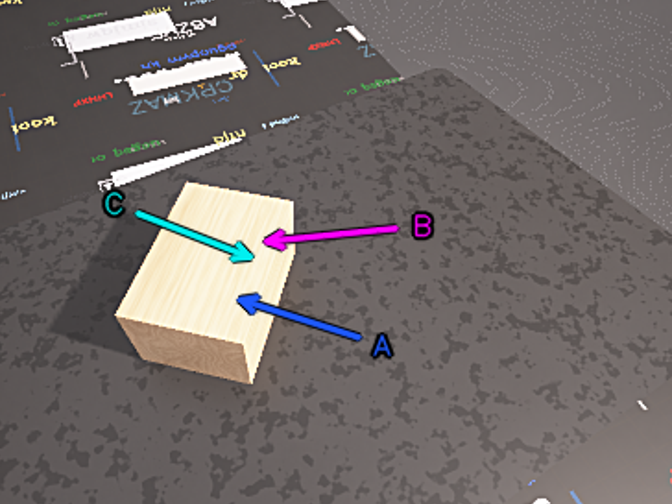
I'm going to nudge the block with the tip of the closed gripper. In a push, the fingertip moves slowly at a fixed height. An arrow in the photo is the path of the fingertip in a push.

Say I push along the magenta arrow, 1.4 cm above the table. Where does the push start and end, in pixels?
From (395, 228) to (267, 241)

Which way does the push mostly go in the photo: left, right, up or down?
left

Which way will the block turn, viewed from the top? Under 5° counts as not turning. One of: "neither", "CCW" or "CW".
CCW
